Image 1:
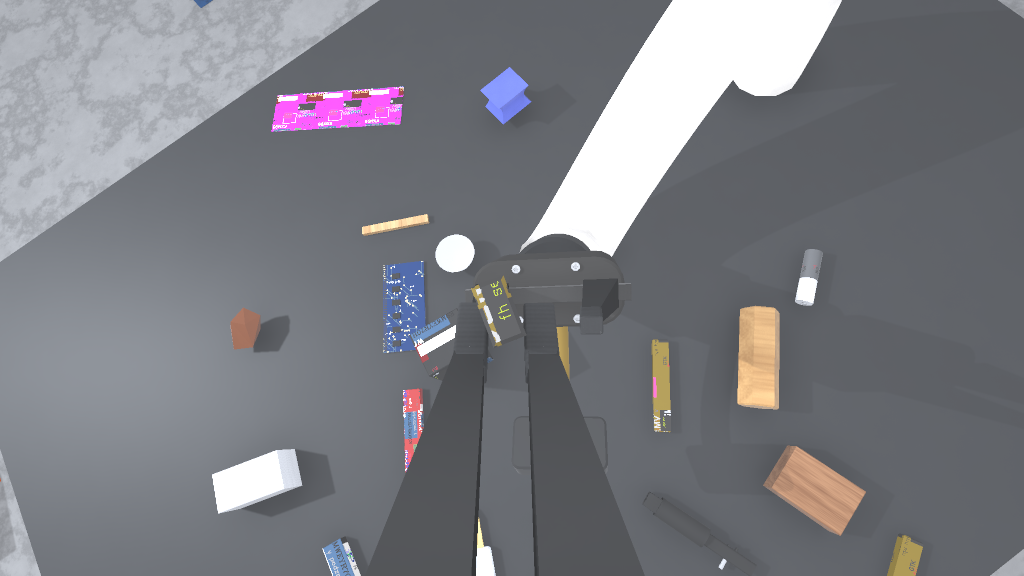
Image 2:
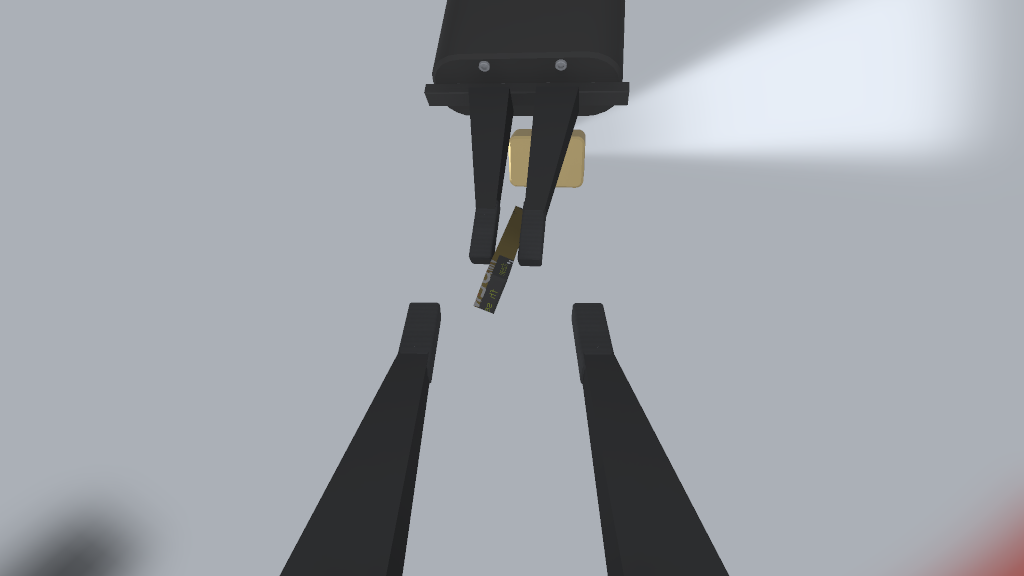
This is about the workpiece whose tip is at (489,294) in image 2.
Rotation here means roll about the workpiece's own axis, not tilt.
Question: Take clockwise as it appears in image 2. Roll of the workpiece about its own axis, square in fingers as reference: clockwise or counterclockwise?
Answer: clockwise
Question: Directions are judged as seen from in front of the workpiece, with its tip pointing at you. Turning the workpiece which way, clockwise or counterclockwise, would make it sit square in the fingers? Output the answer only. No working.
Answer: counterclockwise
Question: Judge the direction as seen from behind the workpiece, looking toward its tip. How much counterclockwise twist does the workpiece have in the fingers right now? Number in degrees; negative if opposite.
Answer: 21
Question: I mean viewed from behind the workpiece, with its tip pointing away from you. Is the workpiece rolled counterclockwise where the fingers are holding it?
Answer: yes
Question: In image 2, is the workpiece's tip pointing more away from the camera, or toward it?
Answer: toward
